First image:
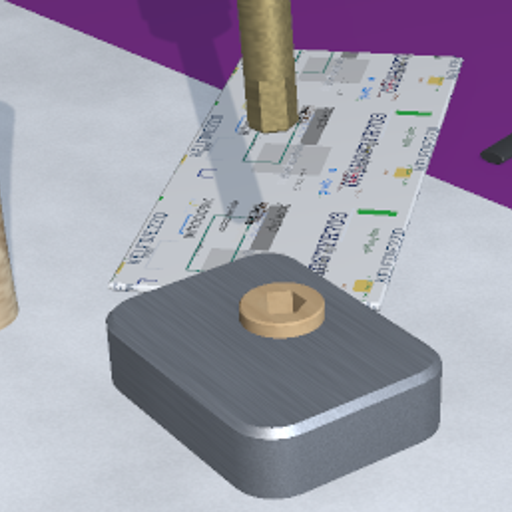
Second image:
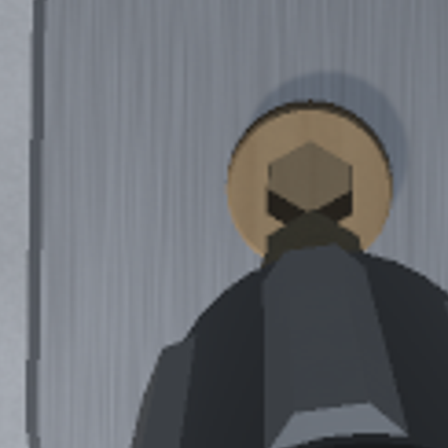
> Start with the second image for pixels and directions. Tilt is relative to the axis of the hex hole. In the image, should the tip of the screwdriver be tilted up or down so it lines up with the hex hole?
up
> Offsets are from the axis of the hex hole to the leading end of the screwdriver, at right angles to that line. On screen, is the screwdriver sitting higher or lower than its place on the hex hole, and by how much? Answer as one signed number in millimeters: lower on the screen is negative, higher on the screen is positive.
+2 mm
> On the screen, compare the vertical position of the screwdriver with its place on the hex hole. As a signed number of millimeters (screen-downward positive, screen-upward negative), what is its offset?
-2 mm
